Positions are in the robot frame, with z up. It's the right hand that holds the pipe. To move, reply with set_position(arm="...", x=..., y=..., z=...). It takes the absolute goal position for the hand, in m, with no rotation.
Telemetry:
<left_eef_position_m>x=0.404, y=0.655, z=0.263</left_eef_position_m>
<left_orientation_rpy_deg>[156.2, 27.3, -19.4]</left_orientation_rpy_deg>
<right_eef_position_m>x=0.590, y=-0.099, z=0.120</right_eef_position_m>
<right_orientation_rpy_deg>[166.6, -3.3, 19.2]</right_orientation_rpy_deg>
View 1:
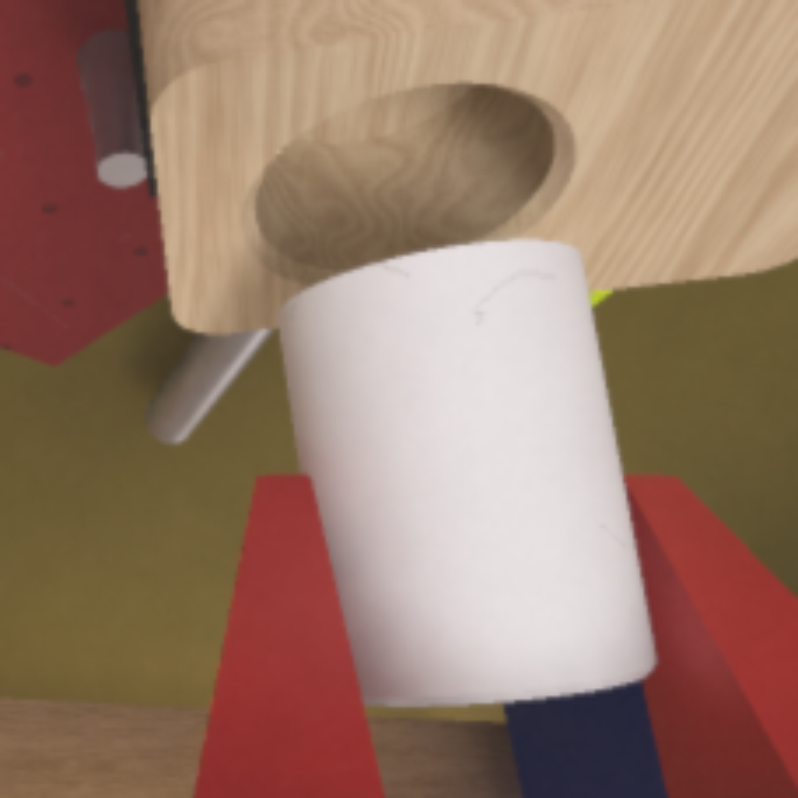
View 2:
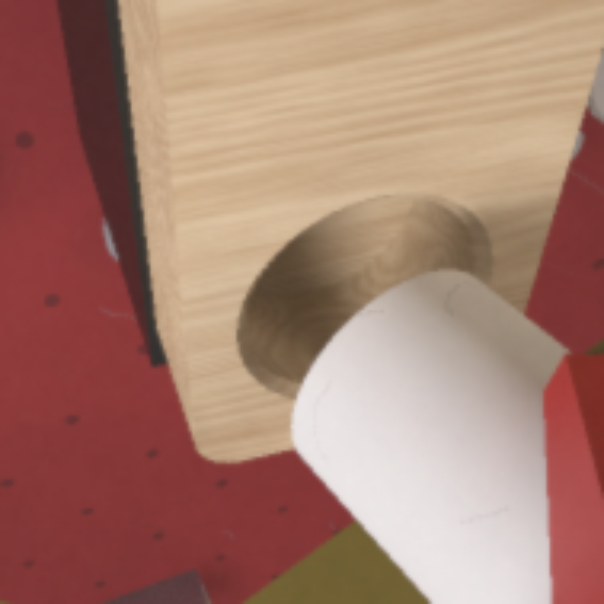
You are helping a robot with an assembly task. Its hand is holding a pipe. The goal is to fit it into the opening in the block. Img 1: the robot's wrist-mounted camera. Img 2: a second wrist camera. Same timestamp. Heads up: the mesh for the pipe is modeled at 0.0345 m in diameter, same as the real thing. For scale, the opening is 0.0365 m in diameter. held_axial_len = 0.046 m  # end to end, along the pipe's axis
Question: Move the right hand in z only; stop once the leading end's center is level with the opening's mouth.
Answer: set_position(arm="right", x=0.590, y=-0.099, z=0.106)
